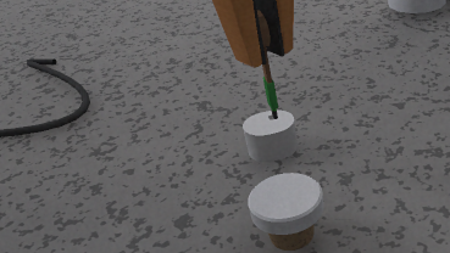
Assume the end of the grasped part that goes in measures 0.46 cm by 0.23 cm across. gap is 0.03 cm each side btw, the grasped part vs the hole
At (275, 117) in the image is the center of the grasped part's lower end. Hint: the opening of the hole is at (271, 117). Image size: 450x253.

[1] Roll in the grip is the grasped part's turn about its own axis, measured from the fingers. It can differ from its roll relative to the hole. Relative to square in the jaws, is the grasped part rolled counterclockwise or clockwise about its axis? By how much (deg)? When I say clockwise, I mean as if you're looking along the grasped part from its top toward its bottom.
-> Unclear from this view: somewhere between 46 degrees clockwise and 16 degrees counterclockwise. A closer look or another angle would help.
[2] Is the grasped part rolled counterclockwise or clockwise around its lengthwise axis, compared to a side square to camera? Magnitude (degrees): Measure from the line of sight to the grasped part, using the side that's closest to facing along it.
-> Unclear from this view: probably between 32 degrees clockwise and 30 degrees counterclockwise. A closer look or another angle would help.
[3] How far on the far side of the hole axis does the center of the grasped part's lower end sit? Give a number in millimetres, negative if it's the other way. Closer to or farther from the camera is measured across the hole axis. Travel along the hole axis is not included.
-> -19.9
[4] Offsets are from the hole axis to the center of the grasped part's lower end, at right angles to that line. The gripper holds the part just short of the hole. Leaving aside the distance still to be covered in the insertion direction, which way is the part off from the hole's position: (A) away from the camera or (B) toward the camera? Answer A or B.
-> B
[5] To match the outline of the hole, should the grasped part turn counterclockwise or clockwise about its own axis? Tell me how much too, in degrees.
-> Hard to tell from this view: somewhere between 20 degrees clockwise and 42 degrees counterclockwise. A closer look or another angle would help.
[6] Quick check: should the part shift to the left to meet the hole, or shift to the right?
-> It should shift to the left.
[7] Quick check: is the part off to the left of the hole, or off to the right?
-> It's off to the right.
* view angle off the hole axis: 60 degrees
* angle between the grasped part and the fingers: 0 degrees
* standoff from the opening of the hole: 11.6 mm
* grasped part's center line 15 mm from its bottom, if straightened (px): (270, 91)
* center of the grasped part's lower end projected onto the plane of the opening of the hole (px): (278, 135)
